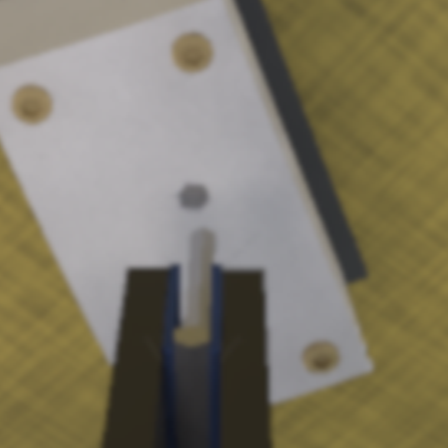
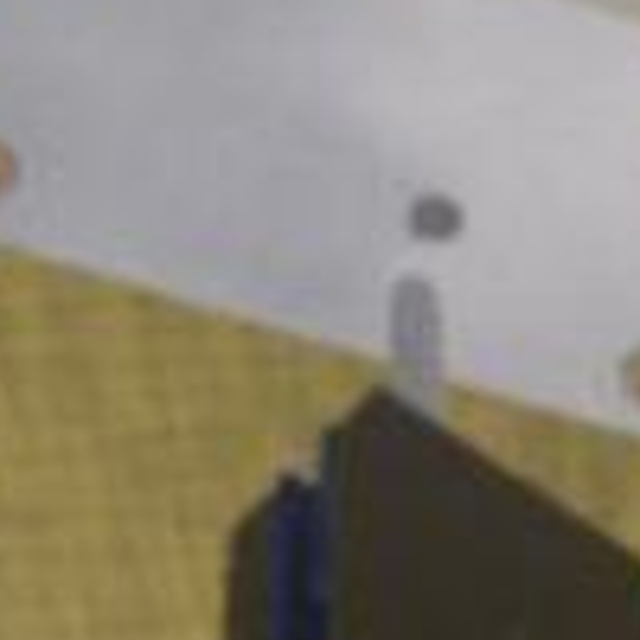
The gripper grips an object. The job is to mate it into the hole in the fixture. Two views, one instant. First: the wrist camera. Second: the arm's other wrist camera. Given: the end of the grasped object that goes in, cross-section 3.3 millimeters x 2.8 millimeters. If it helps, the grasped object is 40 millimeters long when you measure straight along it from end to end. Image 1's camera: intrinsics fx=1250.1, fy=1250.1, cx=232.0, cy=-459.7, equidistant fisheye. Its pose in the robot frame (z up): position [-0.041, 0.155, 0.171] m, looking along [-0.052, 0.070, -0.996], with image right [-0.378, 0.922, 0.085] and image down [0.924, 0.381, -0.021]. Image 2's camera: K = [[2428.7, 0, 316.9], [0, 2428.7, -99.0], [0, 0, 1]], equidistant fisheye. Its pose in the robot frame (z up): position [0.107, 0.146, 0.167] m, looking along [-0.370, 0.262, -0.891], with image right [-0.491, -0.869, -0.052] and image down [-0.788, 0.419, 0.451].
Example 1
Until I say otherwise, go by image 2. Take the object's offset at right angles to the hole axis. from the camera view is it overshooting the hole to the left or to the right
to the left

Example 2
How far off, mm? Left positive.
1.1 mm

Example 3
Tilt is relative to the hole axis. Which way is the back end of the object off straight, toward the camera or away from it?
Toward the camera, by 4.6°.

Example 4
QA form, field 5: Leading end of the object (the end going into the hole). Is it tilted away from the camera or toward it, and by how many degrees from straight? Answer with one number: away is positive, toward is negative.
4.6°

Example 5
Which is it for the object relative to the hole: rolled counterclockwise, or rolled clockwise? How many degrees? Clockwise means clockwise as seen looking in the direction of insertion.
Unclear from this view: probably between 46.0° clockwise and 15.0° clockwise. A closer look or another angle would help.
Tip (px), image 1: (202, 237)
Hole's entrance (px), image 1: (193, 198)
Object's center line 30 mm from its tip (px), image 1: (196, 394)
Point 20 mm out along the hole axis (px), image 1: (203, 283)
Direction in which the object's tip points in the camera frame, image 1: [0.00, 0.00, 1.00]
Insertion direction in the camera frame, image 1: [-0.08, 0.02, 1.00]
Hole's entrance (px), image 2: (433, 221)
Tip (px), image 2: (414, 293)
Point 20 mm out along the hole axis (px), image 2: (429, 409)
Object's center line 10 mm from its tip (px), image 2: (418, 380)
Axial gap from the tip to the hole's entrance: 8.3 mm
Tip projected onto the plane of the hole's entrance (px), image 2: (417, 220)
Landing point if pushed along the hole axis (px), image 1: (198, 204)
